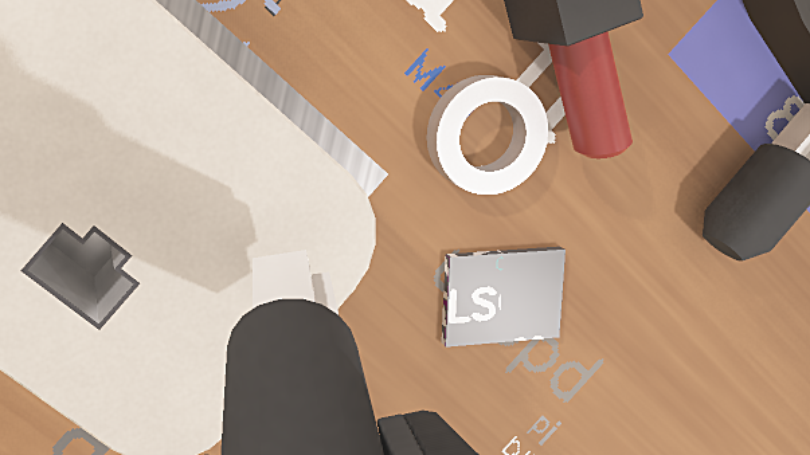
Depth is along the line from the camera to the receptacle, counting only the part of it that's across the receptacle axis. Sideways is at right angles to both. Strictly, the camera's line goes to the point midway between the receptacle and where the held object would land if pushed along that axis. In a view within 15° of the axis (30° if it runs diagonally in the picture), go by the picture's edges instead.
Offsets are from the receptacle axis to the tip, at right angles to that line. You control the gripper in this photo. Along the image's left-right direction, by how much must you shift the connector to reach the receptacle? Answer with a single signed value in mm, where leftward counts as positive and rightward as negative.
+23 mm
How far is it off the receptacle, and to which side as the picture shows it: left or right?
23 mm to the right
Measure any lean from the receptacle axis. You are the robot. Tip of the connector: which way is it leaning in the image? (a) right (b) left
a
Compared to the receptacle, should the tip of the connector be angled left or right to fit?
Left.
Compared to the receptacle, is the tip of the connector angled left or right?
Right.
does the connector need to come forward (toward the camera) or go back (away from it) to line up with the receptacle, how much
forward, 10 mm
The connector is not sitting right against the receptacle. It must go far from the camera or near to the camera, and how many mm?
Near to the camera, by 10 mm.
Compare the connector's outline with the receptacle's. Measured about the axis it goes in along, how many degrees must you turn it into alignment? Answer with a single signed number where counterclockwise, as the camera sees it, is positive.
+36 degrees
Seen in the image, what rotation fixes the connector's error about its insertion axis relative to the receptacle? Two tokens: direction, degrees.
anticlockwise 36
